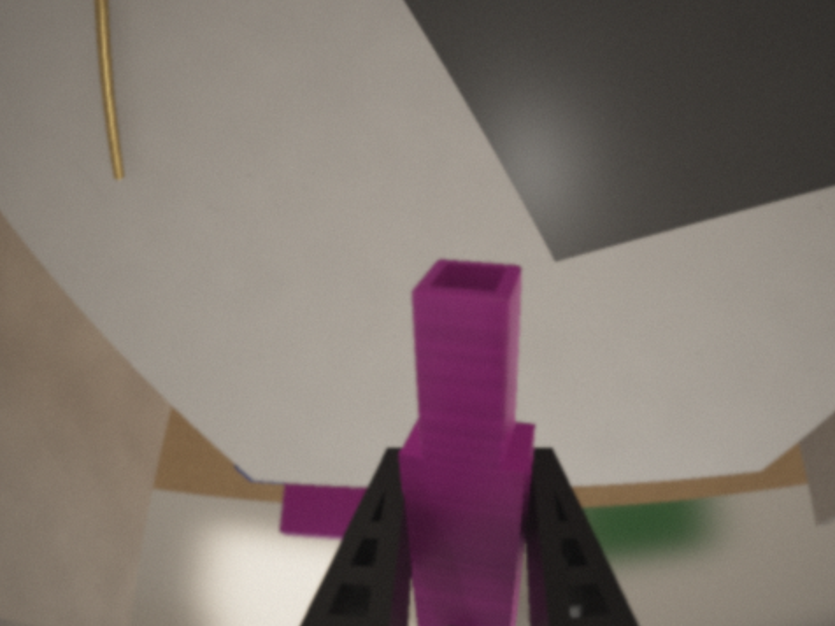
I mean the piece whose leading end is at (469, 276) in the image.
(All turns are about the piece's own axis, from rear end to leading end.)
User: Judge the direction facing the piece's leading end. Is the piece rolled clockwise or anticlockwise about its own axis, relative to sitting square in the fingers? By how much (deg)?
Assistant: clockwise, 13 degrees
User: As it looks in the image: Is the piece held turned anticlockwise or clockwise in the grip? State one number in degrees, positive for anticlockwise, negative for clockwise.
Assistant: -13
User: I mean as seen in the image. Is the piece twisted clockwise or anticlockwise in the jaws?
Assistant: clockwise
